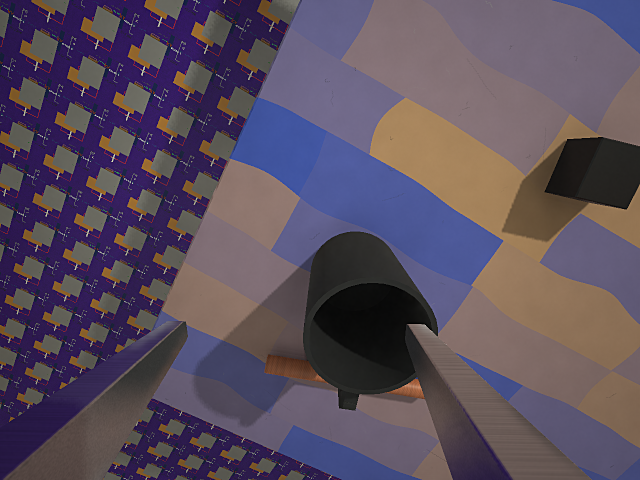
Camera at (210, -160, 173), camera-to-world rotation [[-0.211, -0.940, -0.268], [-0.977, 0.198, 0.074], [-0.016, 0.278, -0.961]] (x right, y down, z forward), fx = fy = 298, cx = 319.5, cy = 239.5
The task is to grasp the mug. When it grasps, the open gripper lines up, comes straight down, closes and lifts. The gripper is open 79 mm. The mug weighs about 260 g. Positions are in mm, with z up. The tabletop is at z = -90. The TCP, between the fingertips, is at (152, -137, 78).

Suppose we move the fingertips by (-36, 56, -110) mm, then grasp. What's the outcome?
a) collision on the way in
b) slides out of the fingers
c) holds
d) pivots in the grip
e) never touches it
a

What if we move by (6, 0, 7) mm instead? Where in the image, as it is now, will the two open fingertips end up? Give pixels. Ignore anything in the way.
(172, 325) and (408, 328)

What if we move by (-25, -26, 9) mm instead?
(270, 390) and (497, 394)
